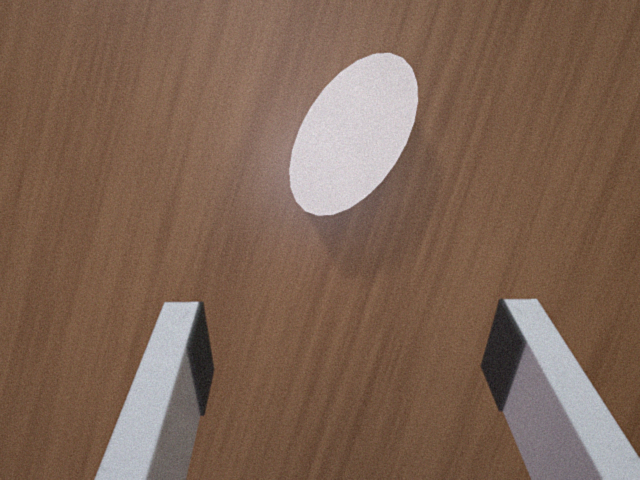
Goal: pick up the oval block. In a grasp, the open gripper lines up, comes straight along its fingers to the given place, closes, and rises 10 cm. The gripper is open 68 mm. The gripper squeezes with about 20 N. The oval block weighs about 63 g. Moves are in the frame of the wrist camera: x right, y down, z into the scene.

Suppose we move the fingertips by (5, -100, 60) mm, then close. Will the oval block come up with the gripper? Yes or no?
No

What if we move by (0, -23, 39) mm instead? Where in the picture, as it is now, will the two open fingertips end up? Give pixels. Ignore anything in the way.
(238, 241) and (445, 240)

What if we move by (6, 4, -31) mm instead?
(203, 395) and (588, 389)

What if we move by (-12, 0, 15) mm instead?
(177, 325) and (425, 323)
